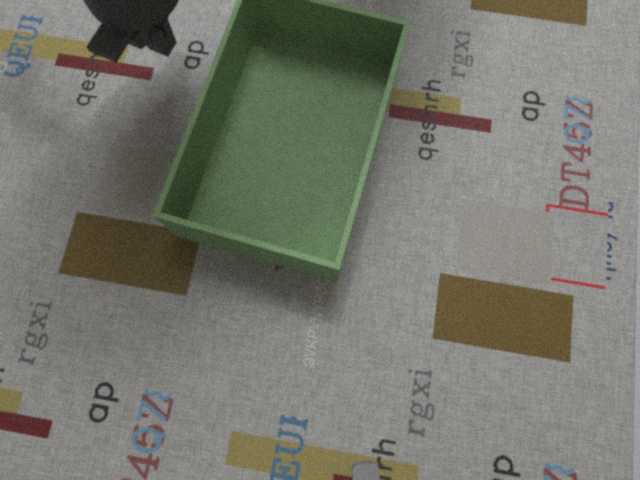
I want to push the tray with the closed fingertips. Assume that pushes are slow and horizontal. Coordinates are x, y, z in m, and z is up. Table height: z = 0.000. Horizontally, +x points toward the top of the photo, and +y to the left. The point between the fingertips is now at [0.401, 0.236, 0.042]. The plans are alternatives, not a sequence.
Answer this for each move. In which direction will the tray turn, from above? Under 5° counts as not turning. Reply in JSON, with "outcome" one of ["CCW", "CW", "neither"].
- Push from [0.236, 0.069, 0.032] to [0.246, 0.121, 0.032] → {"outcome": "CW"}
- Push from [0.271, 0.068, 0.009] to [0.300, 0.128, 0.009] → {"outcome": "CW"}
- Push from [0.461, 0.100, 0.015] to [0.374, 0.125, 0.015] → {"outcome": "neither"}
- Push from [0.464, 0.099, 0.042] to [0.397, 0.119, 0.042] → {"outcome": "neither"}
